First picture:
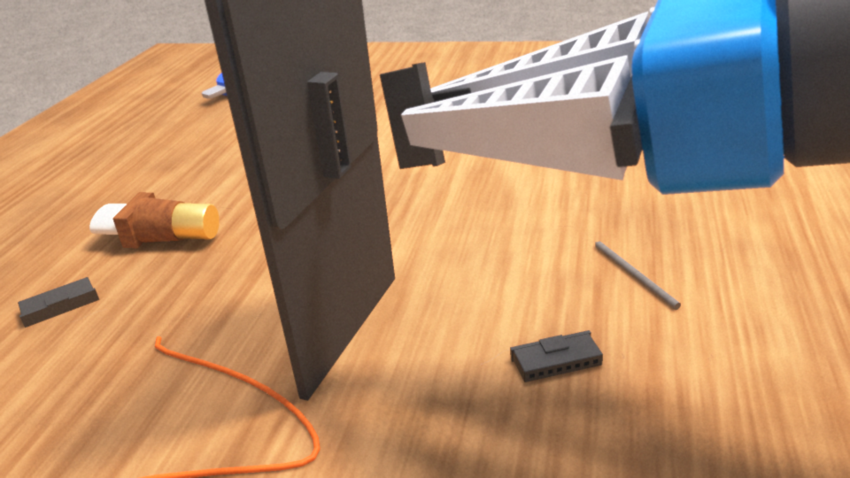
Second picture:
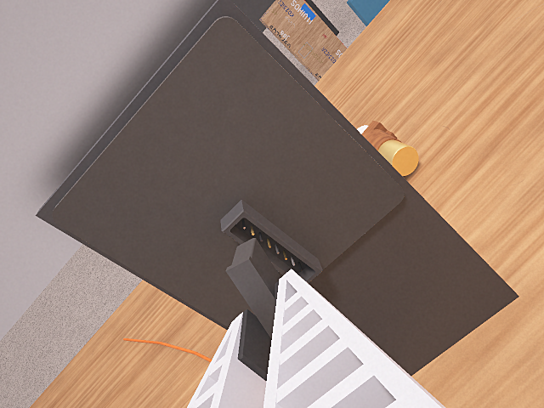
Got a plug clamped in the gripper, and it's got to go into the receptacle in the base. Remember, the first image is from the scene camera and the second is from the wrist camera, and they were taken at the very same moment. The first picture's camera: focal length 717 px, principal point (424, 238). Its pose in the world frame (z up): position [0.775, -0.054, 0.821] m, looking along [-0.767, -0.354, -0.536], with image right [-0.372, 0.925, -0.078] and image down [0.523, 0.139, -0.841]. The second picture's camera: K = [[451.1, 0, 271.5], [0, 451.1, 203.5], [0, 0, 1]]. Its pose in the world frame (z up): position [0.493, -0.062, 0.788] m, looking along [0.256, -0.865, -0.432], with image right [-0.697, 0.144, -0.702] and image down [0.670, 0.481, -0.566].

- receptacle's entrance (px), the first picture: (339, 127)
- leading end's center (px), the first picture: (393, 121)
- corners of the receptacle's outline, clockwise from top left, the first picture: (327, 85), (336, 79), (349, 165), (341, 173)
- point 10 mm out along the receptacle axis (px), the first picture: (361, 129)
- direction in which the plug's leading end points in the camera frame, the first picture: [-0.87, 0.08, 0.49]
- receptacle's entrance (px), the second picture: (274, 252)
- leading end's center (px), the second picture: (276, 289)
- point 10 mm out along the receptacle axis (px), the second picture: (279, 269)
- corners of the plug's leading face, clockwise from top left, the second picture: (236, 246), (255, 236), (314, 330), (296, 338)
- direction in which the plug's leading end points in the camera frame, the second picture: [0.05, -0.33, 0.94]
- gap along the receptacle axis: 24 mm
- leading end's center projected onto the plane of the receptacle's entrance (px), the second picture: (266, 245)
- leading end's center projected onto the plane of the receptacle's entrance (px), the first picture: (337, 116)
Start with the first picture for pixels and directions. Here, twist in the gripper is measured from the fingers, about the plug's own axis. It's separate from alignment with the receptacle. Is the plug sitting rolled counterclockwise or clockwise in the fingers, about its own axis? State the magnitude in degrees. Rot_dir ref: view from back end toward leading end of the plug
clockwise, 15.5 deg
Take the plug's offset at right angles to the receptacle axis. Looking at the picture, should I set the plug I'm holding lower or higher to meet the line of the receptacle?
lower
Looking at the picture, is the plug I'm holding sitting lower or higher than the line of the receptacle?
higher
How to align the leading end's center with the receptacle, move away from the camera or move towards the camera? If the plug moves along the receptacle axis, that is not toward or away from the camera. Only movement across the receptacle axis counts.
away
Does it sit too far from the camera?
No.
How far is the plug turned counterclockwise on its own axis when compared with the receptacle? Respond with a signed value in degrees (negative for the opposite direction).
-15.4
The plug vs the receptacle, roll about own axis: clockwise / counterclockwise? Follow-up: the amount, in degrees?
clockwise, 15.4 deg
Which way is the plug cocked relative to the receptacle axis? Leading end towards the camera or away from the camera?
away
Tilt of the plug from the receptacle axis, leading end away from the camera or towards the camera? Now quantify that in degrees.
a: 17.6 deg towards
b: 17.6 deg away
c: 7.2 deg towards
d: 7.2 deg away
d
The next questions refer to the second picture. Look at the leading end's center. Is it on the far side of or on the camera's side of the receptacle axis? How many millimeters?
camera's side, 4 mm
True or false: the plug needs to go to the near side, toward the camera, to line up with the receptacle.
False
